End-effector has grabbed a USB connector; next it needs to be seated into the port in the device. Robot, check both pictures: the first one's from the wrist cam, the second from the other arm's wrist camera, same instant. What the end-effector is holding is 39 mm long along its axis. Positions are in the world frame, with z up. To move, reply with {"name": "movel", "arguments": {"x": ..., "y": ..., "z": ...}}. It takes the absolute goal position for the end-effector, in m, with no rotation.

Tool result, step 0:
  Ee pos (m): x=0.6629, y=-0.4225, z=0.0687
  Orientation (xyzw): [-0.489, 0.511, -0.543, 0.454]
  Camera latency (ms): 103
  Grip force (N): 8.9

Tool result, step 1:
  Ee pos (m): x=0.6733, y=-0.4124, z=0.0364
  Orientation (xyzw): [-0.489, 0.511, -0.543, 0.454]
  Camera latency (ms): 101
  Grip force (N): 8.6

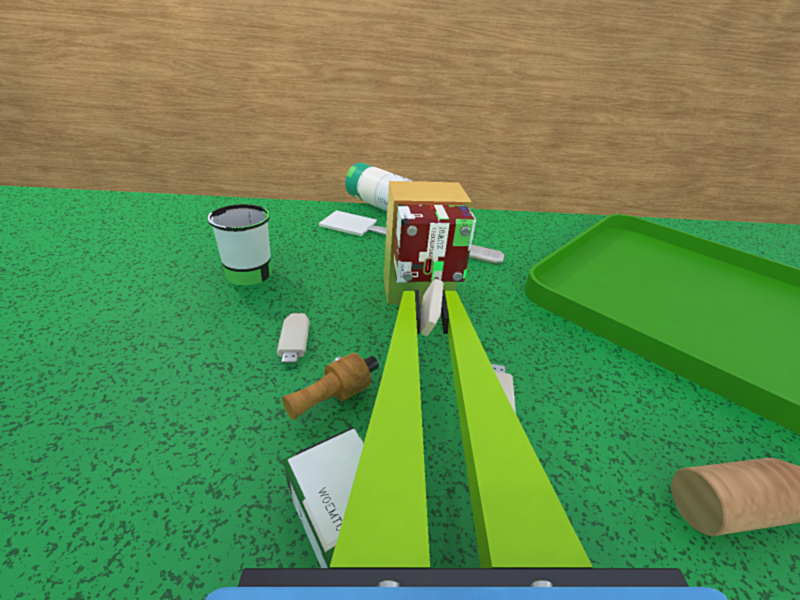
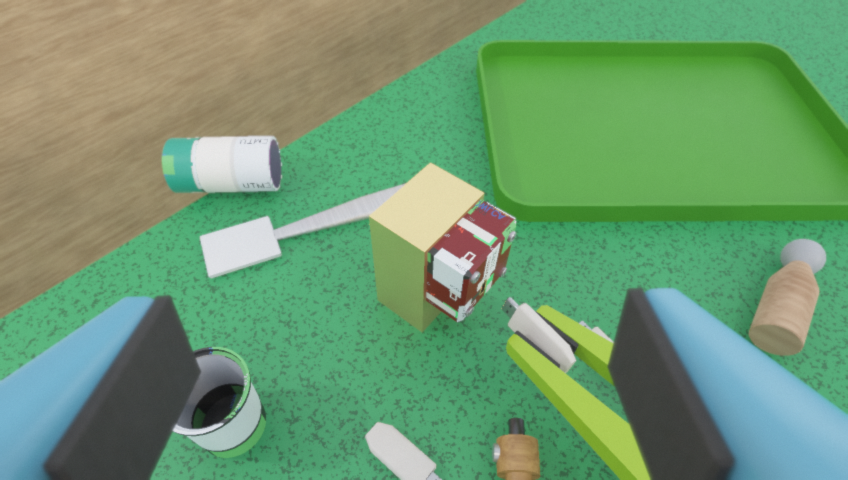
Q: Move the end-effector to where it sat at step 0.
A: {"name": "movel", "arguments": {"x": 0.6629, "y": -0.4225, "z": 0.0687}}
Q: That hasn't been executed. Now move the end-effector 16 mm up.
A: {"name": "movel", "arguments": {"x": 0.6733, "y": -0.4124, "z": 0.0524}}
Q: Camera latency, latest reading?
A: 101 ms
